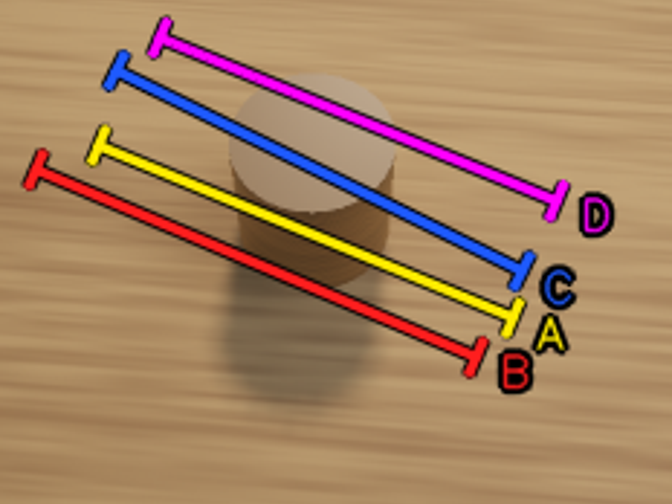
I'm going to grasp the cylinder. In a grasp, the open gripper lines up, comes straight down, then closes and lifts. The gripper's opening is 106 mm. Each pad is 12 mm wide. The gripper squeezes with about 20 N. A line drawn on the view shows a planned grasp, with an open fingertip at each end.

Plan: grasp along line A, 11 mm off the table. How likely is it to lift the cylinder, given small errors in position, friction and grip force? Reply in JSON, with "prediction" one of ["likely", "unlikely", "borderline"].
{"prediction": "likely"}
